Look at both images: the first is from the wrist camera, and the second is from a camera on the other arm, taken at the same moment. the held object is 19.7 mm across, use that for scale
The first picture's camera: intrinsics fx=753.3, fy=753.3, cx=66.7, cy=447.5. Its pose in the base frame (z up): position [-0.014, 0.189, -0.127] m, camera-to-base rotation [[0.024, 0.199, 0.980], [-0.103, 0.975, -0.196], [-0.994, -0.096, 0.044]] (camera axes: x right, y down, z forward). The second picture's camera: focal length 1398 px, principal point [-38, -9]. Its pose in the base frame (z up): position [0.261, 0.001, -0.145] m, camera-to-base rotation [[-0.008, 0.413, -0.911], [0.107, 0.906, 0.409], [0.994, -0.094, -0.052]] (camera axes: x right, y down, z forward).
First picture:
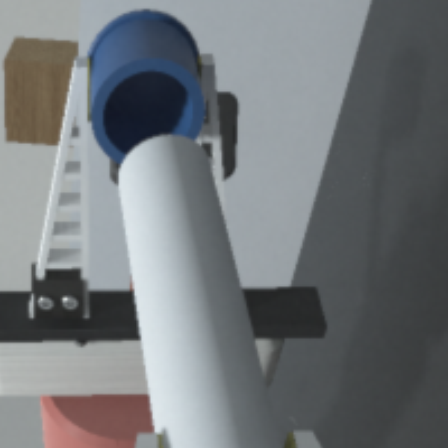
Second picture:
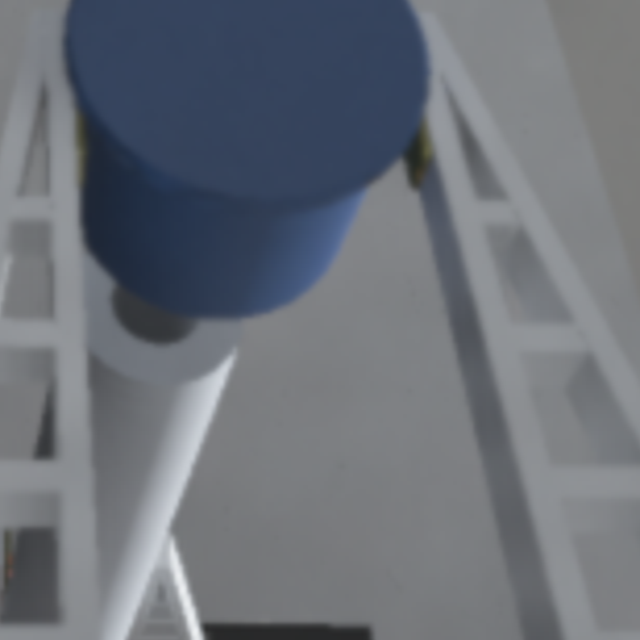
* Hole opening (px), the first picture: [147, 116]
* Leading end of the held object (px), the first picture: [164, 175]
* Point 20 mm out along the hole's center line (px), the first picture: [152, 159]
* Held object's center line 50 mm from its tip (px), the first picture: [200, 356]
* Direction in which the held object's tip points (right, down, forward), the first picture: [-0.06, -0.84, 0.54]
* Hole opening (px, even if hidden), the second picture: [205, 187]
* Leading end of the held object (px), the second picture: [156, 304]
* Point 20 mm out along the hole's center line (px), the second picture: [181, 278]
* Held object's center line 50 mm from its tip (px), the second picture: [98, 502]
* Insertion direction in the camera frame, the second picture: [-0.01, -0.60, -0.80]
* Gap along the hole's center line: 27.0 mm
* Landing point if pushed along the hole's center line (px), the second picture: [185, 186]
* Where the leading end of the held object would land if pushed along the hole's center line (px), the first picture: [155, 116]

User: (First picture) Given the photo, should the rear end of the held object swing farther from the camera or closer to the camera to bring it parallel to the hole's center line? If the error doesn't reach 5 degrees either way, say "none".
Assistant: Closer

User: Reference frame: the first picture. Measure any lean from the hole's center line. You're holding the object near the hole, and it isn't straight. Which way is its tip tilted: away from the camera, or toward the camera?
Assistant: toward

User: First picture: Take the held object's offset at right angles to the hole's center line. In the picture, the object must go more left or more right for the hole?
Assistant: More left

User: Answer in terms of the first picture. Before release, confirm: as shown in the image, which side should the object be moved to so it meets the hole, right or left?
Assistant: Left

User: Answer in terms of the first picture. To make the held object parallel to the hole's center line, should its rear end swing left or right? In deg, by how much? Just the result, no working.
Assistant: Left, 2.2 degrees

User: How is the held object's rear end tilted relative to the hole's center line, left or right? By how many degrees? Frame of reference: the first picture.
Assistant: Right, 2.2 degrees
